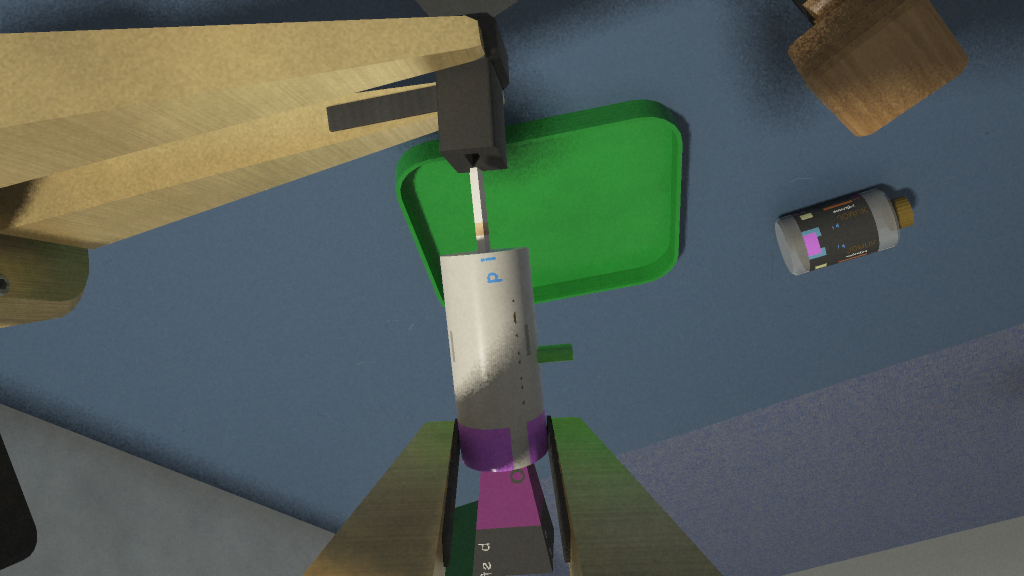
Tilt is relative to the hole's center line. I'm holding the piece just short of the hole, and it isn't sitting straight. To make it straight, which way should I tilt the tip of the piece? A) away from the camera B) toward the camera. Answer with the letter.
A
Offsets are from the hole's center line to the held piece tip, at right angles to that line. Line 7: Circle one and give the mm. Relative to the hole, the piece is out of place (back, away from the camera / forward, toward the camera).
Forward, toward the camera, 3.9 mm
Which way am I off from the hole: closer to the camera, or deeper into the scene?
Closer to the camera.
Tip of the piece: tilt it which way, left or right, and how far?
2° to the right
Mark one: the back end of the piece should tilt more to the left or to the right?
left
